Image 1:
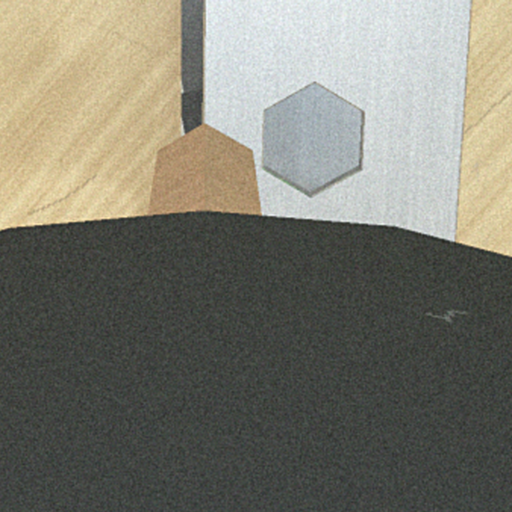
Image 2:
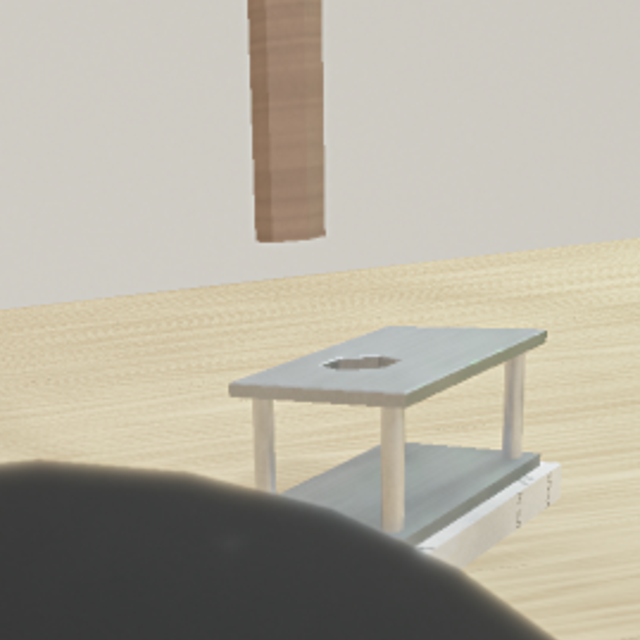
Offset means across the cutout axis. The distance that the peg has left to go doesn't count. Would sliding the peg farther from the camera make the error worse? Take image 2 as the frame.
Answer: Yes

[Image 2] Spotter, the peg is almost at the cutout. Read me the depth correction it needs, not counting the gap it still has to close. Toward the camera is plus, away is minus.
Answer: +8.4 mm

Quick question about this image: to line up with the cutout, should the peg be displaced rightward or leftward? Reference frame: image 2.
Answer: It should be displaced rightward.
